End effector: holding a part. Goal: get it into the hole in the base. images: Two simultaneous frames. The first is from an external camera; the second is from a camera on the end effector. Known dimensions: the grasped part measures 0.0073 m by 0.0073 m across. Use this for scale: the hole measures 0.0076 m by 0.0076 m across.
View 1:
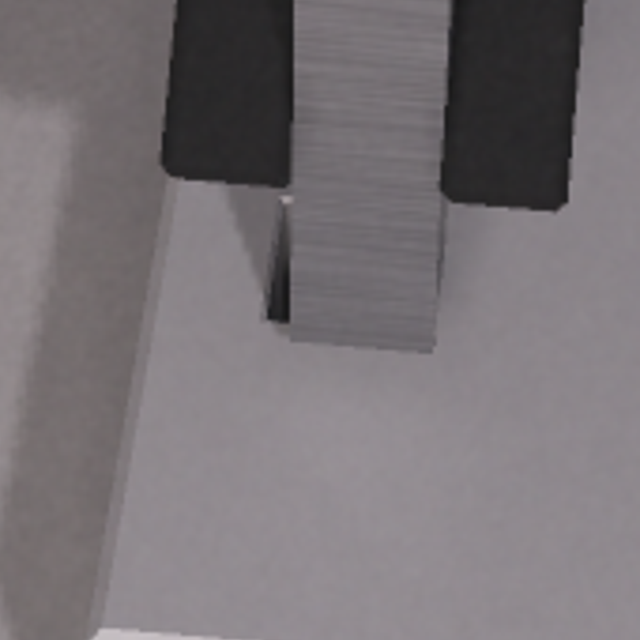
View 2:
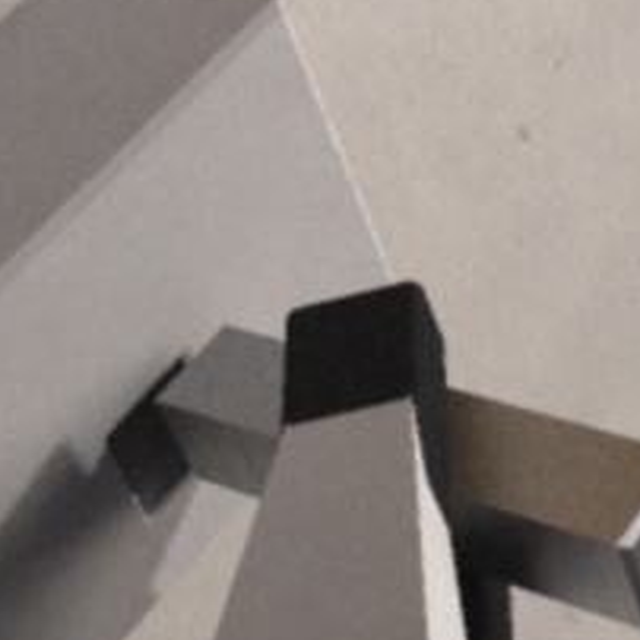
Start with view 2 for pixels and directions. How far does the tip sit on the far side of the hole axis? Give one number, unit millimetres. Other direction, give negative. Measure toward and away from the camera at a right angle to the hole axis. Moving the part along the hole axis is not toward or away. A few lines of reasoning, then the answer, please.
View 2: tip at [204, 399], hole at [165, 440]
View 1: tip at [368, 295], hole at [347, 264]
Let g be the gap along the axis, d the offset away from view 2's camera, and s the offset downward in view 2
s ≈ -3.4 mm
In view 2 it looks 1.6 mm out along the axis: 0.74 g + 0.67 d + 0.01 s = 1.6
In view 1 it looks -1.5 mm out along the axis: 0.6 g - 0.38 d + 0.7 s = -1.5
Solving: g = 1.8 mm, d = 0.5 mm
Final answer: 0.5

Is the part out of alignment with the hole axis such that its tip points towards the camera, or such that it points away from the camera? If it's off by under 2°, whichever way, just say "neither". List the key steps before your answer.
If it were straight, the part would be seen about 48° from end-on
It's seen about 48° from end-on
Its rear end leans 48 - 48 = 0°
Final answer: neither

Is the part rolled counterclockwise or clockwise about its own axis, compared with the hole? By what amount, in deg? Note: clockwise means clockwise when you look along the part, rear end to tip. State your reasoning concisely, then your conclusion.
Across its tip, its midline runs from [175, 432] to [233, 367]
Matched to the hole, that would run from [175, 432] to [233, 367]
So it's rolled about 0°
Final answer: 0°

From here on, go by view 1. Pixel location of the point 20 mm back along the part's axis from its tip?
[376, 44]

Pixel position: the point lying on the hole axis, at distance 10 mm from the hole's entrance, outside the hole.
[350, 142]

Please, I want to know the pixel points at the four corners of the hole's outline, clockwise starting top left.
[283, 199], [427, 213], [412, 330], [266, 316]

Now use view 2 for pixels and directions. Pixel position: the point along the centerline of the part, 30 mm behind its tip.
[580, 516]

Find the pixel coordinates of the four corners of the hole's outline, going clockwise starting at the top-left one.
[180, 361], [220, 441], [150, 519], [107, 439]

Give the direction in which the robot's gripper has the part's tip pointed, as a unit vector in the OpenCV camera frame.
[-0.75, -0.22, 0.63]

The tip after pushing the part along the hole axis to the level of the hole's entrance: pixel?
[186, 393]

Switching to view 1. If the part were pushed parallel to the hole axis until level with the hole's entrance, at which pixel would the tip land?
[367, 315]
